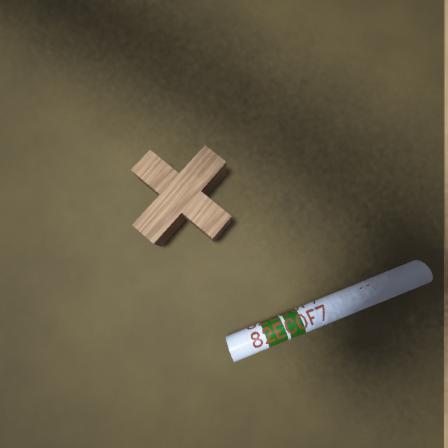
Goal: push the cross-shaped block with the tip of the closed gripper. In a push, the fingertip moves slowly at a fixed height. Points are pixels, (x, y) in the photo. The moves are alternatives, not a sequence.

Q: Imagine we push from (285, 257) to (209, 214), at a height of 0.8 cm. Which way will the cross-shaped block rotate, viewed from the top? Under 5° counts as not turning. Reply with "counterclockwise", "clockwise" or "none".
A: none

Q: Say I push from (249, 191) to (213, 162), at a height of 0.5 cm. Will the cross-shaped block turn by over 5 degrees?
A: Yes

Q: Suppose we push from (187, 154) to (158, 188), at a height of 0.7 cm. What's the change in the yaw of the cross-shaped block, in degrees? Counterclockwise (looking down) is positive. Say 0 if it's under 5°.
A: 28

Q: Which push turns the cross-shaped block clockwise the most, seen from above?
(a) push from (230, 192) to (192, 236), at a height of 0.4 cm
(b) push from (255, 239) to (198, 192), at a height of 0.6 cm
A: (a)

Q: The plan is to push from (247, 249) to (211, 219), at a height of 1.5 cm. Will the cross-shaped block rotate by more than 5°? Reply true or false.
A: false

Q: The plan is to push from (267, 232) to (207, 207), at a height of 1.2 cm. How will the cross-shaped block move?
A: It slides along with almost no turn.
